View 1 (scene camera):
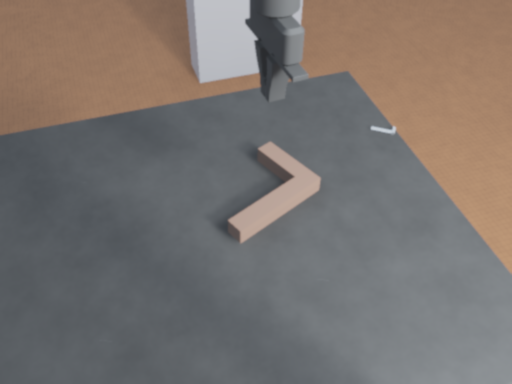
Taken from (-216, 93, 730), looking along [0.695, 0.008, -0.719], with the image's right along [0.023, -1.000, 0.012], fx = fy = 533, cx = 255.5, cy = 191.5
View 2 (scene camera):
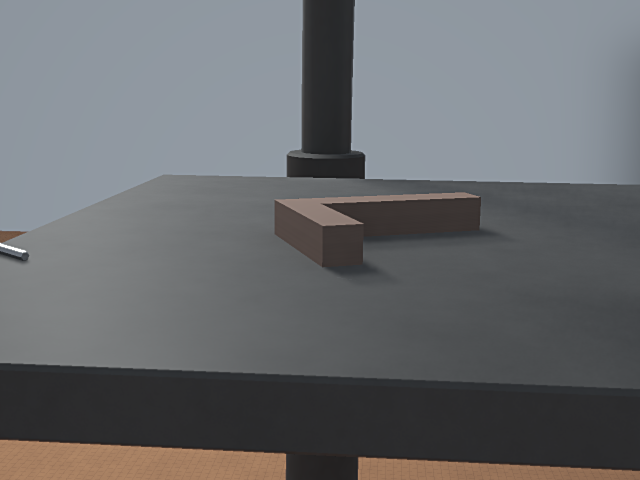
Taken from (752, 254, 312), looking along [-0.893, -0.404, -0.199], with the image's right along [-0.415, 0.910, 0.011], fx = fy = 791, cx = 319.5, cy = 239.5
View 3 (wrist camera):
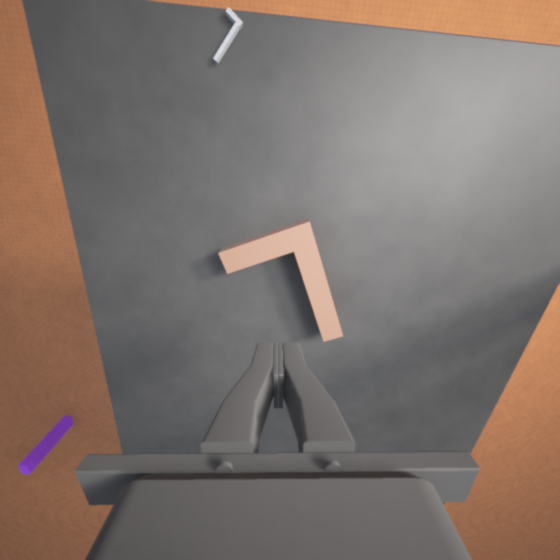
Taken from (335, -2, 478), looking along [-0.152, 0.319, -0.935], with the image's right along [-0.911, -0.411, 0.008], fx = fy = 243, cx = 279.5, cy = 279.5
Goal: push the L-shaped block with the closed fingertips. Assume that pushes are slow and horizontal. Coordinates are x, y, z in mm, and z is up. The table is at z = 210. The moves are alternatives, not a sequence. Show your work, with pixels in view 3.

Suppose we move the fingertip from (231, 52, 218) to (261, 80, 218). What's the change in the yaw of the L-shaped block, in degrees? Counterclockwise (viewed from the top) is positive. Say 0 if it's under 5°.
Center of mass: (296, 272)
Path: (341, 273) to (306, 284)
Looking along the push, its line passes 20 mm left of the center of mass.
Pushing on the left turns it clockwise.
Answer: -21

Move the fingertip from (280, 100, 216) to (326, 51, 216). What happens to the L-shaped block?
Center of mass: (296, 272)
Path: (285, 292) to (265, 239)
Looking along the push, its line passes 20 mm left of the center of mass.
Pushing on the left turns it clockwise.
Answer: It slides, and turns clockwise by about 15° (seen from above).

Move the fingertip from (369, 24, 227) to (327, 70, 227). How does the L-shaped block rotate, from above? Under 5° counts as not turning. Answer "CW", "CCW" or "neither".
Center of mass: (296, 272)
Path: (234, 198) to (257, 257)
Looking along the push, its line passes 34 mm right of the center of mass.
Pushing on the right turns it counterclockwise.
Answer: CCW

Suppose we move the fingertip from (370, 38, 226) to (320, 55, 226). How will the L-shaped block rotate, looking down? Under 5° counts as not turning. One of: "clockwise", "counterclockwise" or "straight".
Center of mass: (296, 272)
Path: (229, 211) to (268, 247)
The line of the push goes through the center of mass.
That leaves almost no lever to turn it.
Answer: straight
